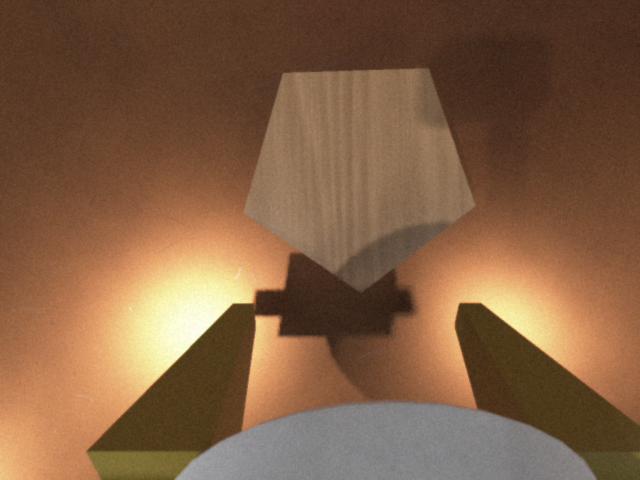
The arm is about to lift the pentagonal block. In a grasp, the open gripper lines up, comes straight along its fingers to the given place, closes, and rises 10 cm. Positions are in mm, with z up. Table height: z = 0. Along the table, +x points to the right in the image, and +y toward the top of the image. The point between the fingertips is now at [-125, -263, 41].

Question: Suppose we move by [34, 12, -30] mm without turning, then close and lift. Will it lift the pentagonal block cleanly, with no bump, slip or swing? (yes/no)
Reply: no

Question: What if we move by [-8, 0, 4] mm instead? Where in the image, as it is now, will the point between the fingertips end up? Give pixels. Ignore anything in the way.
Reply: [330, 316]

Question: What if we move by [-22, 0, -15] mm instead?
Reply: [291, 304]

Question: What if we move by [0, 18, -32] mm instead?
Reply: [349, 251]

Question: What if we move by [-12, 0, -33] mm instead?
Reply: [319, 295]

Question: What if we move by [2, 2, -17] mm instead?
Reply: [358, 298]

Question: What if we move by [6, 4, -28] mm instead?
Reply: [366, 288]

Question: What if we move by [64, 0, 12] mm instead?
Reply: [582, 323]
